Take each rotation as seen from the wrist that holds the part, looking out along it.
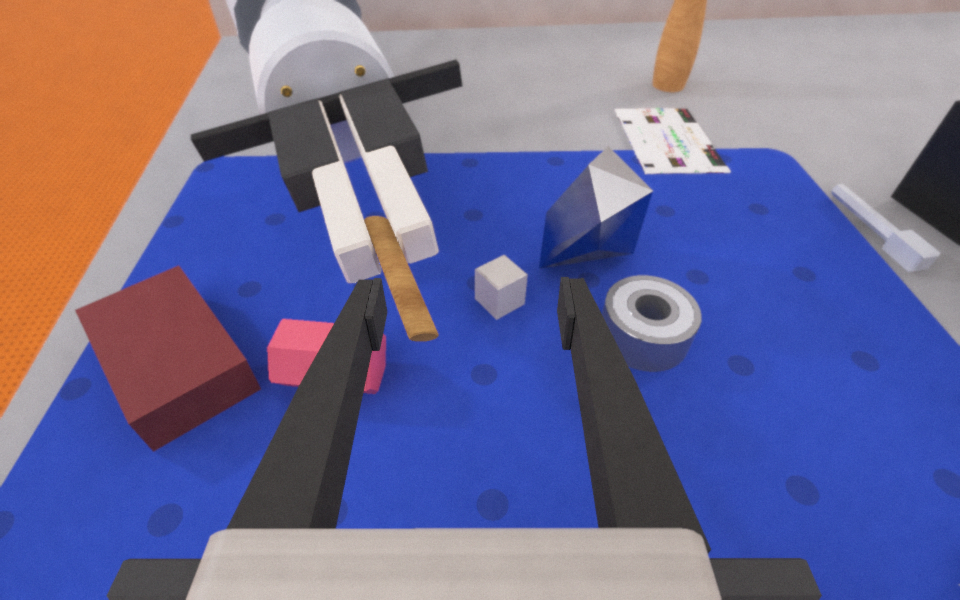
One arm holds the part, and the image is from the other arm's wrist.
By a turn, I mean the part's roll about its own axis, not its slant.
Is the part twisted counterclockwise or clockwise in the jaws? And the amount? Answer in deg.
Counterclockwise, 27°
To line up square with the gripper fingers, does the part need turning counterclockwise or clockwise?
Clockwise
